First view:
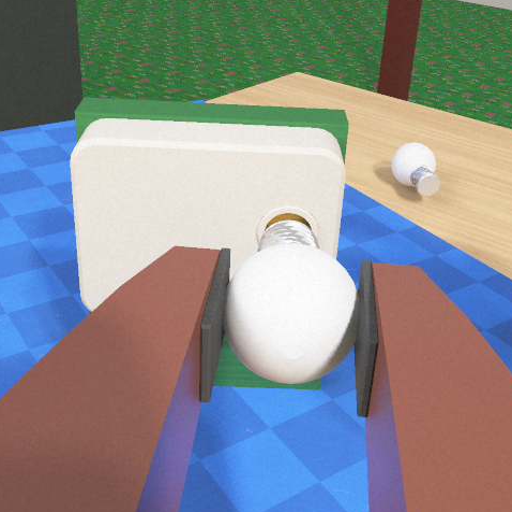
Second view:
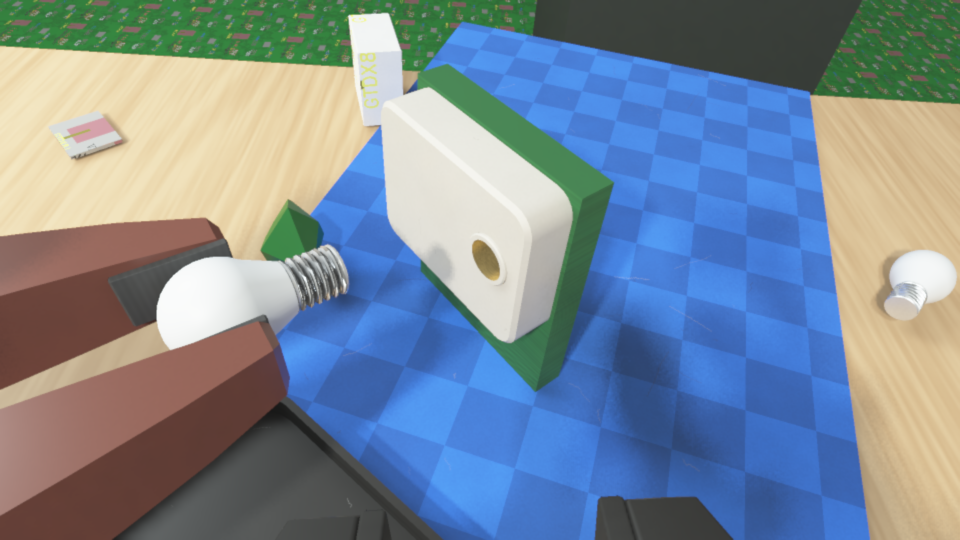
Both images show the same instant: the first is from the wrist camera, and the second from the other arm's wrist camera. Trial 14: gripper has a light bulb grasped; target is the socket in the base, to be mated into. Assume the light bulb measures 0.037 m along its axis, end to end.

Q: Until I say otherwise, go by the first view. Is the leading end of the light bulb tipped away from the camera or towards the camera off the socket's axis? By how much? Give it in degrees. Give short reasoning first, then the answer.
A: Leading end at (288,246)
30 mm back along its center line: (291,325)
If it were straight, that would be at (294,340)
The difference has a component of 14.1 px towards the camera
At about 5.17 px/mm, that's 14.1 / 5.17 = 2.7 mm
Its tail end leans asin(2.7 / 30) = 5° that way, so its leading end points away from the camera
So: away, 5°
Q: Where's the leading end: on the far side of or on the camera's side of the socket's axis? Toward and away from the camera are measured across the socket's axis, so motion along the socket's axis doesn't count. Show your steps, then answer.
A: The first view: leading end at (288,246), socket at (288,234)
The second view: leading end at (337,268), socket at (485,260)
Let g be the gap along the axis, d the offset away from the first view's camera, and s the offset to the right in the first view
s ≈ -0.1 mm
In the first view it looks 2.4 mm out along the axis: 0.48 g + 0.88 d = 2.4
In the second view it looks 30.1 mm out along the axis: 0.88 g + 0.35 d - 0.32 s = 30.1
Solving: g = 42.2 mm, d = -20.3 mm
So: camera's side
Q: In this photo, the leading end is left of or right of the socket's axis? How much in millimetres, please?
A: left, 0.1 mm
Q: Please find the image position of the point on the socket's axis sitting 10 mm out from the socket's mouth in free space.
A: (289,254)
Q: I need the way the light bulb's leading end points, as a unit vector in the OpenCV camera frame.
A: [0.01, -0.38, 0.93]
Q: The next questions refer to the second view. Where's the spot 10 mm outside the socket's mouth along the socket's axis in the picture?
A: (456,275)
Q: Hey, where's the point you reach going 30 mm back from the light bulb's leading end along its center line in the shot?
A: (199,320)
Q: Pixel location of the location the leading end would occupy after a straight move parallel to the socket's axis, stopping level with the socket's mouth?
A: (484,199)
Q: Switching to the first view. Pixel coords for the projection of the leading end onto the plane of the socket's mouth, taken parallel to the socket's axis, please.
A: (282,162)
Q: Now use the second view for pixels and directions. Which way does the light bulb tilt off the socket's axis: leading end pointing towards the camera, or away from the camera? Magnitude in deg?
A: away, 3°
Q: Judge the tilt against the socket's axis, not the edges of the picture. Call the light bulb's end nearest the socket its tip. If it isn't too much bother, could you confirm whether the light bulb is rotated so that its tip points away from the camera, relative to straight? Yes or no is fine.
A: Yes
